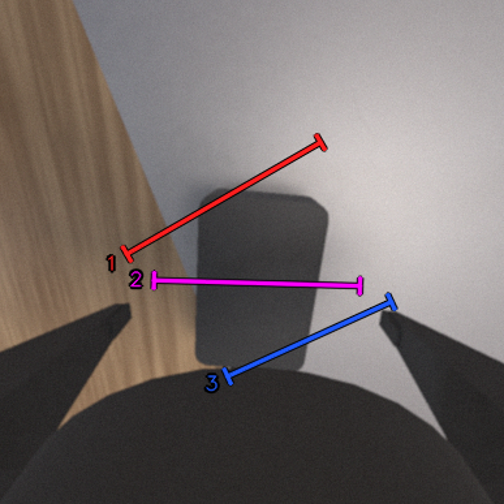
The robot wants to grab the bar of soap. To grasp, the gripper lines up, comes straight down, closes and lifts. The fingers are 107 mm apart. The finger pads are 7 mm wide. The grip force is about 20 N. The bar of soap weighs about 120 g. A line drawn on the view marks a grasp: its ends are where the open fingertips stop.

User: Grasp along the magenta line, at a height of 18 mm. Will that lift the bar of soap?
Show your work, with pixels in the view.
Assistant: Open fingertips: [154, 280] and [360, 285]
Way in: clear.
The fingers overlap it by 9 mm from their tips.
Width at the pads: 59 mm
Once gripped, the pads press on it head-on.
Weight: about 120 g
Center of mass: [256, 282], 1 mm horizontally from the middle of where it's gripped
The pads can hold that.
Answer: Yes.
